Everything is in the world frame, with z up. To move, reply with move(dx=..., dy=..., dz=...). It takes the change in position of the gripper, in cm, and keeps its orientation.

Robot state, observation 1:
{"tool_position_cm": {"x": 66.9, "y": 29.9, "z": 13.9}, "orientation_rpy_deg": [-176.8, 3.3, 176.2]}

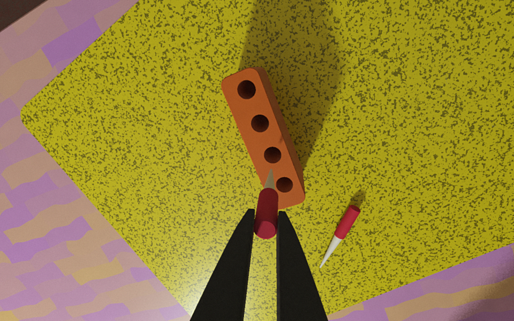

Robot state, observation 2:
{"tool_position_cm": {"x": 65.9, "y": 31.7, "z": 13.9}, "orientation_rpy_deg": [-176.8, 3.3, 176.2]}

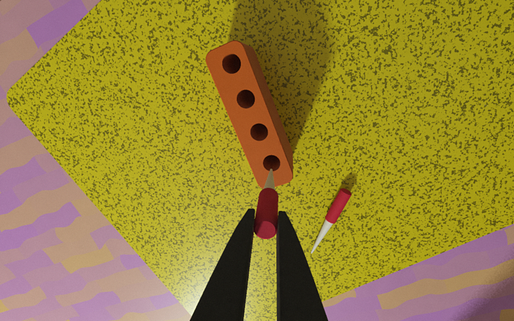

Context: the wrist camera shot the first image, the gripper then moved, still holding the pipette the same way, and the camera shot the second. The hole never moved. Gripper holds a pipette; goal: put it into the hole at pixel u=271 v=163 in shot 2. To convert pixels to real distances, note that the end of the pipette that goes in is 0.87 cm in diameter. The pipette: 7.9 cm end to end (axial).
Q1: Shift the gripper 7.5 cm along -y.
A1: move(dx=0.0, dy=-7.5, dz=0.0)
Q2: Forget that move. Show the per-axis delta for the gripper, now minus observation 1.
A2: {"x": -1.0, "y": 1.8, "z": 0.0}
